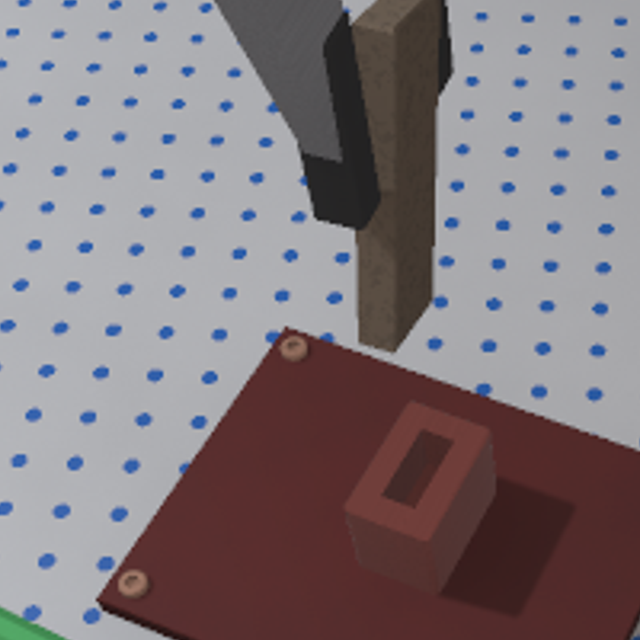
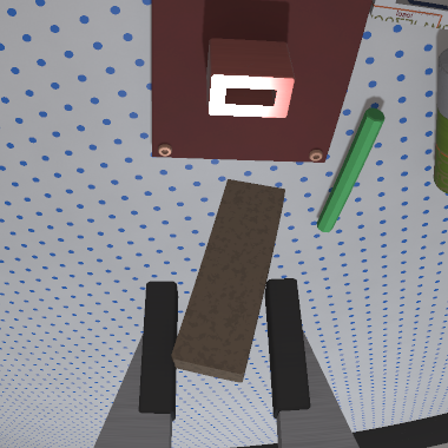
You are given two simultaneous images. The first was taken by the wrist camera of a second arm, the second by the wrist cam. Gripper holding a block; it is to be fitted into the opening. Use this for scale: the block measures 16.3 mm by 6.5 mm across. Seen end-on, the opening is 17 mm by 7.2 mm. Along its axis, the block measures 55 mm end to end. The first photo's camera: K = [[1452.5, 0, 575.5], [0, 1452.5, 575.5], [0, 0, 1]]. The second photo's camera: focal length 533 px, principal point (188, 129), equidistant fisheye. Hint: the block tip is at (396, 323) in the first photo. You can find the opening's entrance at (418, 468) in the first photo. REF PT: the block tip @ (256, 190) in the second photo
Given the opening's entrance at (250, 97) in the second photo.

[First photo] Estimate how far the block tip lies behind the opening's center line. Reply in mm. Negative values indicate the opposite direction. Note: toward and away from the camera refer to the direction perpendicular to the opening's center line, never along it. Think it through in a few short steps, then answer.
The first photo: tip at (396, 323), opening at (418, 468)
The second photo: tip at (256, 190), opening at (250, 97)
Let g be the gap along the axis, d the offset away from the first photo's camera, and s the offset to the right in the first photo
s ≈ 0.8 mm
In the first photo it looks 24.3 mm out along the axis: 0.58 g + 0.82 d = 24.3
In the second photo it looks -1.4 mm across the axis (right is positive): -0.92 d - 0.4 s = -1.4
Solving: g = 40.2 mm, d = 1.2 mm
=> 1.2

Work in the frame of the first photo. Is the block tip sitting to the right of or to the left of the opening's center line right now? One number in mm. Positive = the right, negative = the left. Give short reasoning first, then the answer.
Tip at (396, 323), opening at (418, 468)
Gap along the axis ≈ 40.5 mm
Pushed straight in, it lands at (421, 462)
Its miss has a component of 4.0 px to the right
Scale that way ≈ 5.26 px/mm
Offset = 4.0 / 5.26 = 0.8 mm
=> 0.8

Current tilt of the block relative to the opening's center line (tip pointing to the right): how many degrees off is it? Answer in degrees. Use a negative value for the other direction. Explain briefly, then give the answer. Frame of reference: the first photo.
Tip at (396, 323)
50 mm back along its center line: (396, 36)
If it were straight, that would be at (353, 85)
The difference has a component of 52.4 px to the right
At about 7.17 px/mm, that's 52.4 / 7.17 = 7.3 mm
Its back end leans asin(7.3 / 50) = 8° that way, so its tip points to the left
=> -8

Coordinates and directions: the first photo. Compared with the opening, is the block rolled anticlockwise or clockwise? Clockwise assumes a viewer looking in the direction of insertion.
anticlockwise

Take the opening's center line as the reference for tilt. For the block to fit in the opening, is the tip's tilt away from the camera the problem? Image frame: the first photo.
No

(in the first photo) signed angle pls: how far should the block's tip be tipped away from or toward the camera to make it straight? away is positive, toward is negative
+13°

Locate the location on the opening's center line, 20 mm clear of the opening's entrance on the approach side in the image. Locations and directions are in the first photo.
(406, 404)

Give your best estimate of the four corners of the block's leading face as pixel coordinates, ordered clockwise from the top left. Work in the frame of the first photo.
(399, 295), (429, 303), (393, 353), (362, 344)

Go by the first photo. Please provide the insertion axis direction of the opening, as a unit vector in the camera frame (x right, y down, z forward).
[0.01, 0.50, 0.86]

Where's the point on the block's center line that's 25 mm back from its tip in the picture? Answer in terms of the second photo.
(237, 263)

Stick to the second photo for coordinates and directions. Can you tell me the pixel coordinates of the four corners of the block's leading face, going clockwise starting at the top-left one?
(229, 179), (283, 188), (282, 201), (229, 192)

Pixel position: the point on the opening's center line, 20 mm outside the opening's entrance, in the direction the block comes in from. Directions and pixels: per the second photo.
(255, 139)

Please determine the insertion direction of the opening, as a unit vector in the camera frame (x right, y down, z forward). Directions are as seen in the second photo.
[0.01, -0.69, 0.72]

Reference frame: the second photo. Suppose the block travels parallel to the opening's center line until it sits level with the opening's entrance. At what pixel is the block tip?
(246, 97)
